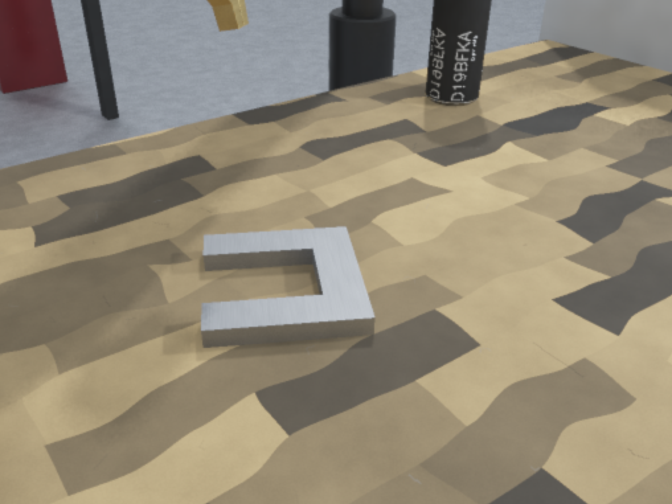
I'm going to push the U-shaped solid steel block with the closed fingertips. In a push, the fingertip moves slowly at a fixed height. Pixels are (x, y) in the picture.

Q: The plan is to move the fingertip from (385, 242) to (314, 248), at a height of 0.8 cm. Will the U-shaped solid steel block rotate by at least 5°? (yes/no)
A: yes
